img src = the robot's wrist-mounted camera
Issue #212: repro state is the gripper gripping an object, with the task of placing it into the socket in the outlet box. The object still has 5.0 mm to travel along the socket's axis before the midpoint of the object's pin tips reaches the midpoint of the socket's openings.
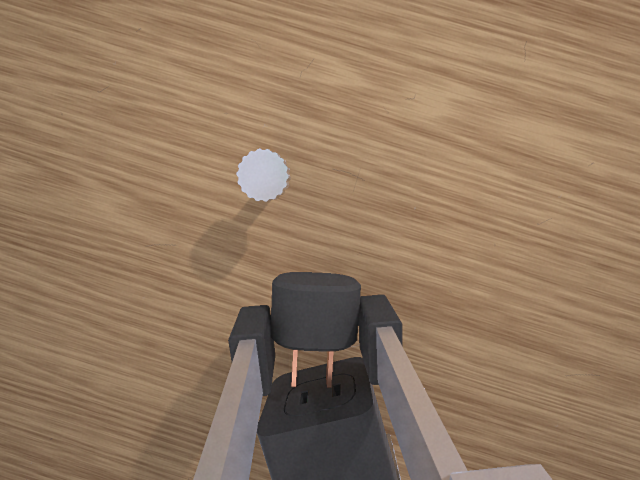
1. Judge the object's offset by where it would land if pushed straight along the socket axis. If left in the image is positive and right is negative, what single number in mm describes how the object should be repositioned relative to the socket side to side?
-2.0 mm
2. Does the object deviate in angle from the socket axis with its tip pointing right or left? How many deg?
left, 18°
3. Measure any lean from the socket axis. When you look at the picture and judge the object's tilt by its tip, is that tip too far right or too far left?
The tip is too far left.
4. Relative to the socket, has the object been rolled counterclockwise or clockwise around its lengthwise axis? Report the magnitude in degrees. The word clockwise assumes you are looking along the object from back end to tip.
counterclockwise, 5°
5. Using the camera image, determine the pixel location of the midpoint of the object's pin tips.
[311, 383]
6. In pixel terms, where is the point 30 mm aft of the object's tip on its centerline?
[315, 303]
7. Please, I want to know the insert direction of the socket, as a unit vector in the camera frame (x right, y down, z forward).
[0.27, 0.96, 0.09]
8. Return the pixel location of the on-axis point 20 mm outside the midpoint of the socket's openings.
[305, 343]
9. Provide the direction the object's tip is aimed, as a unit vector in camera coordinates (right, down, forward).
[-0.05, 0.99, 0.11]
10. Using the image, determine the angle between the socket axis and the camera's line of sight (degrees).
61°
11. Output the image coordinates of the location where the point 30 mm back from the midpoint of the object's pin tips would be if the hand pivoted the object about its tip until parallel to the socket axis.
[288, 306]
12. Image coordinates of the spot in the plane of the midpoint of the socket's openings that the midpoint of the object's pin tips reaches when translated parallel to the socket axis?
[314, 395]
